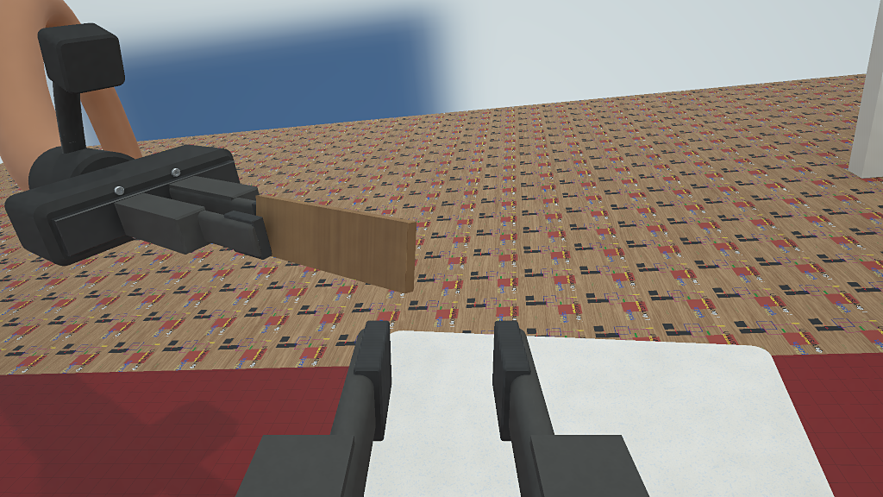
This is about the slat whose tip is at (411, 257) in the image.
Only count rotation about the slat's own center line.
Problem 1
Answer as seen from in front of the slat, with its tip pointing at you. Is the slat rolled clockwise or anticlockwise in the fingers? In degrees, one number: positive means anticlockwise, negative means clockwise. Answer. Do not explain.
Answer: -16
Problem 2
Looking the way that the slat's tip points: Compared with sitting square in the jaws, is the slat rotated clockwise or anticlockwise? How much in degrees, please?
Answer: anticlockwise, 16°
